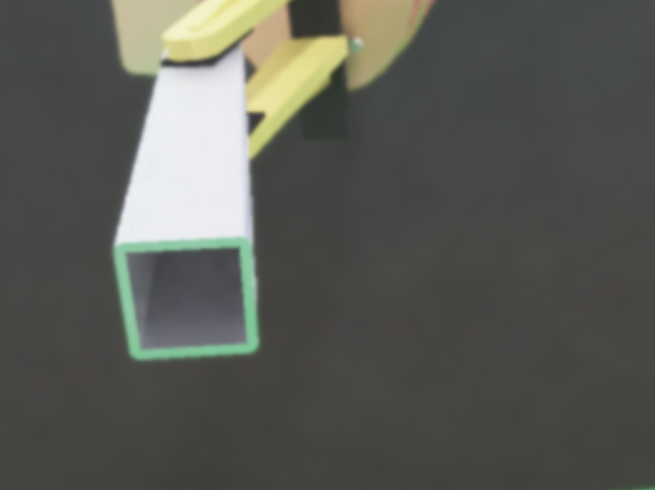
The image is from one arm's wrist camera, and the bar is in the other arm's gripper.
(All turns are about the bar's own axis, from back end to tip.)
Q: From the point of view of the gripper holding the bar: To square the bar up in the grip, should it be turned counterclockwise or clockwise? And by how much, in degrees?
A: Clockwise, 5°

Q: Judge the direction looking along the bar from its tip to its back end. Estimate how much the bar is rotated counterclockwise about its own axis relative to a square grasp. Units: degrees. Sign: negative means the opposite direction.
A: -5

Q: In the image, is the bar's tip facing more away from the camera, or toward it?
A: Toward

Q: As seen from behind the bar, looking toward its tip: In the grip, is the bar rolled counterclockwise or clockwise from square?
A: Counterclockwise

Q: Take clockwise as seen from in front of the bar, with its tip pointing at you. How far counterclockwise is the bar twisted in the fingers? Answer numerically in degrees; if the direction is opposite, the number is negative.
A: -5
